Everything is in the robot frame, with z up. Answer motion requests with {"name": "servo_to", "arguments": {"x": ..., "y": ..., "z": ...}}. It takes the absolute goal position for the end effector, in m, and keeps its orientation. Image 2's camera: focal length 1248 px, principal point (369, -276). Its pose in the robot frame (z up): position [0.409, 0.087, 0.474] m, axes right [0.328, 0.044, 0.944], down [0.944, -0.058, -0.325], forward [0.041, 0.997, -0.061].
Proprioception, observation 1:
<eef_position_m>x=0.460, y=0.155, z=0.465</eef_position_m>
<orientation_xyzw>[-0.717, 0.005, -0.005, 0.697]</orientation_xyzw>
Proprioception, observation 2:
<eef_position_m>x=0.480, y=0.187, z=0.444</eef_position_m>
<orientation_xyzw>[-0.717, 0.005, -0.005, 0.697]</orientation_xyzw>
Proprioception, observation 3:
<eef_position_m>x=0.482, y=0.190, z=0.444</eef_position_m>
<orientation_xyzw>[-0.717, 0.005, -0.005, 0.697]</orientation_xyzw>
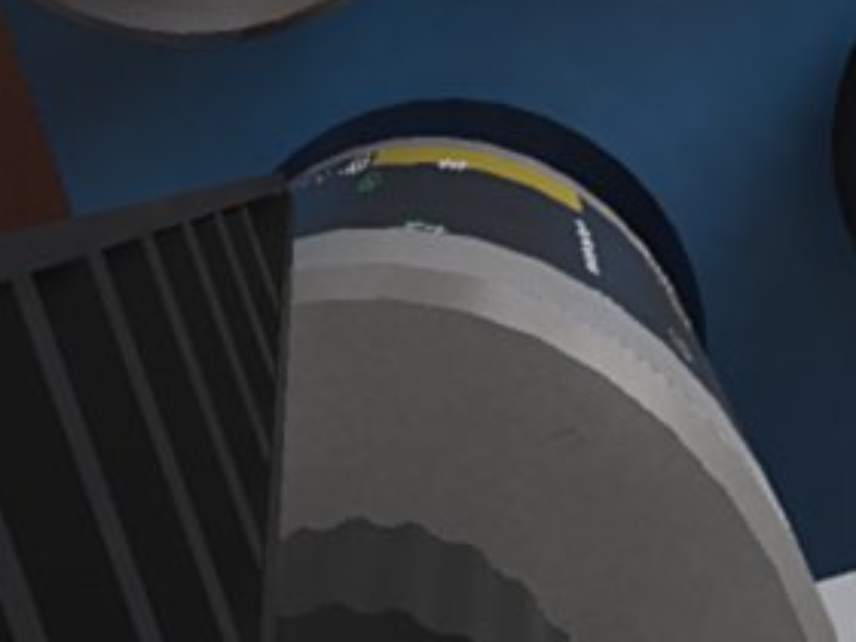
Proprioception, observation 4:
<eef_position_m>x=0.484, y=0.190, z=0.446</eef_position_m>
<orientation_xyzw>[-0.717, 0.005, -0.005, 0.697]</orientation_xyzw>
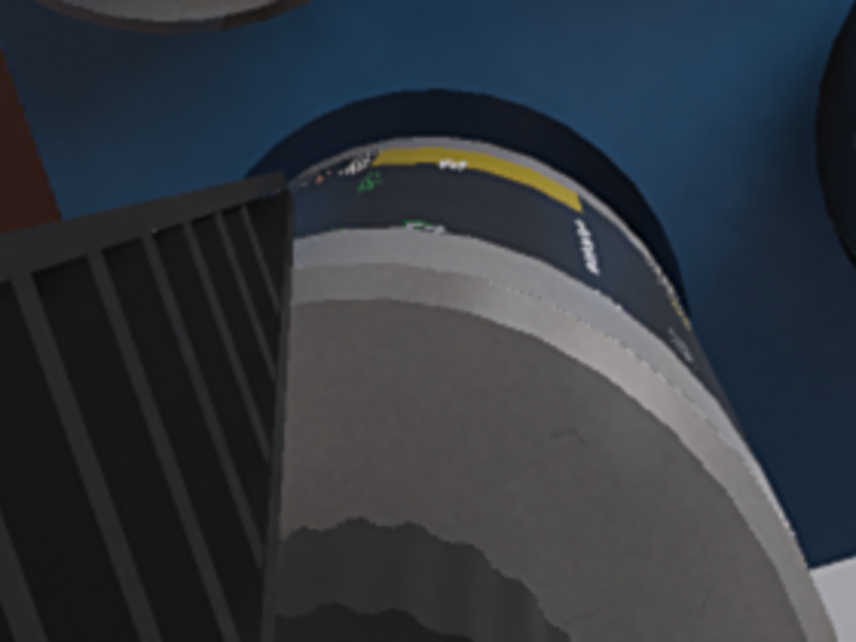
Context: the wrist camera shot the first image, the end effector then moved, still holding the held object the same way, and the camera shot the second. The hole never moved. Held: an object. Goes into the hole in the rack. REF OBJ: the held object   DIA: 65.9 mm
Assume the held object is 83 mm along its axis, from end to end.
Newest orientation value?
[-0.717, 0.005, -0.005, 0.697]

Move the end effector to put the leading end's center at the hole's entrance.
{"name": "servo_to", "arguments": {"x": 0.483, "y": 0.205, "z": 0.447}}
